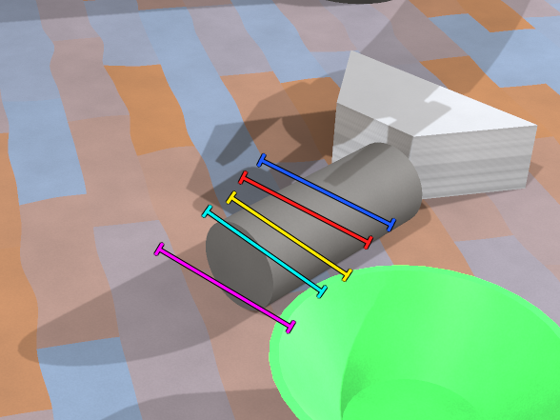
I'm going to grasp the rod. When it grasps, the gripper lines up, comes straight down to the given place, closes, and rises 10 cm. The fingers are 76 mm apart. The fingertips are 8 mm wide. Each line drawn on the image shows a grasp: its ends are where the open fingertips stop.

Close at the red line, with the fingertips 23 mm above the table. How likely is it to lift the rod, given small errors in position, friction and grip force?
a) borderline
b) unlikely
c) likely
c
